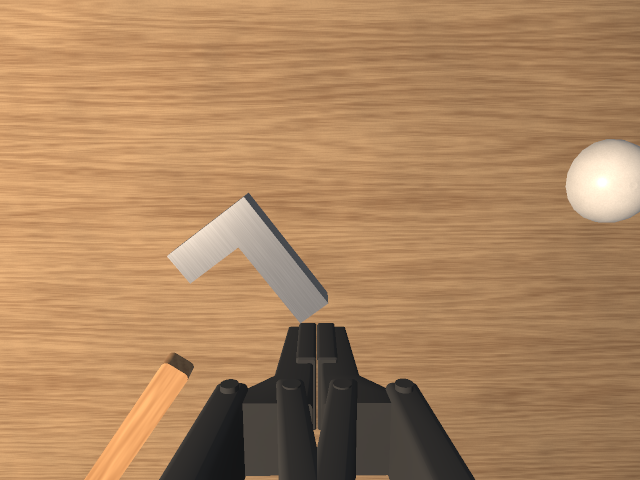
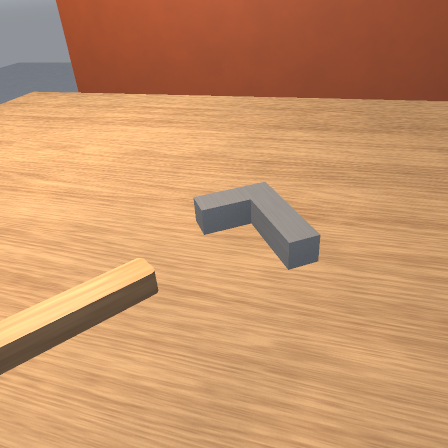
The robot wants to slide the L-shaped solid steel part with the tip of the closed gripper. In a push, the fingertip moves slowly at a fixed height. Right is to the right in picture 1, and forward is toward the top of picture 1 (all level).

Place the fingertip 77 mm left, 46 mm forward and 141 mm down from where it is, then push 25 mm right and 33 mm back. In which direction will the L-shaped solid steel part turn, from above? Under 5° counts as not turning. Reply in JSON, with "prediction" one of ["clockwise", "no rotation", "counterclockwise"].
{"prediction": "no rotation"}
